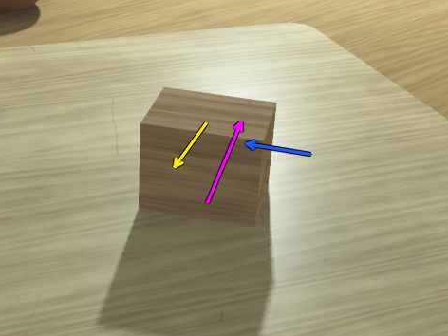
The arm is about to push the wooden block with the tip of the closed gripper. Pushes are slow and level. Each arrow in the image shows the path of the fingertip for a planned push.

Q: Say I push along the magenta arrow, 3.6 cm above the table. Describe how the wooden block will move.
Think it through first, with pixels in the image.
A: The push goes from (207, 202) to (241, 122).
In the image, it goes mostly up.
The center of mass is at (208, 155). Projected to the push's height, it's at (210, 125).
The push's line passes right of the center of mass.
Pushing up, right of the center of mass, turns it counterclockwise.
Answer: It slides, and turns counterclockwise by about 45° (seen from above).
